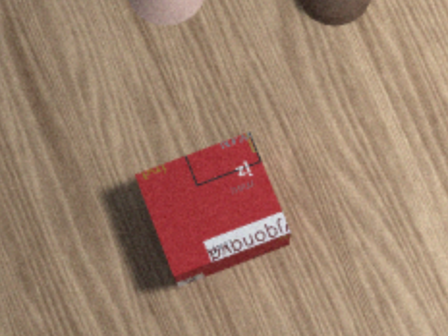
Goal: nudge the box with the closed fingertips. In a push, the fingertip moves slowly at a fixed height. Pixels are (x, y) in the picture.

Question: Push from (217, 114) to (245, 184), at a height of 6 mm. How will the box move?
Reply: It slides, and turns clockwise by about 20° (seen from above).

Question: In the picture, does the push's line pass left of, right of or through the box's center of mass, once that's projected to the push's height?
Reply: Right of it

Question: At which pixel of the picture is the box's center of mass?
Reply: (213, 210)

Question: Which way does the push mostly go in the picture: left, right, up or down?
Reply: down
